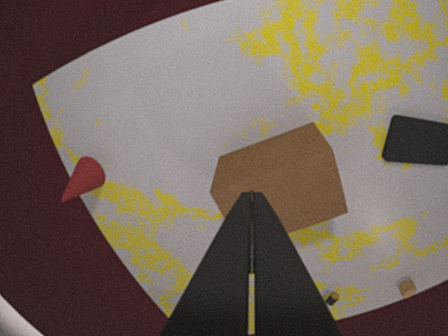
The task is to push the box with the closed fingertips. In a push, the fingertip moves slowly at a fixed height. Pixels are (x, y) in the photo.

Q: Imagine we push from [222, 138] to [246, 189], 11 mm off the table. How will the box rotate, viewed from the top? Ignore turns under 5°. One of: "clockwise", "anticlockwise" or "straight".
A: anticlockwise

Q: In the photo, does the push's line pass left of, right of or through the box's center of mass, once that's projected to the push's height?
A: Left of it

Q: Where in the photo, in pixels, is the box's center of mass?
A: [279, 183]

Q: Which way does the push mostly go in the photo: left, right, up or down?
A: down
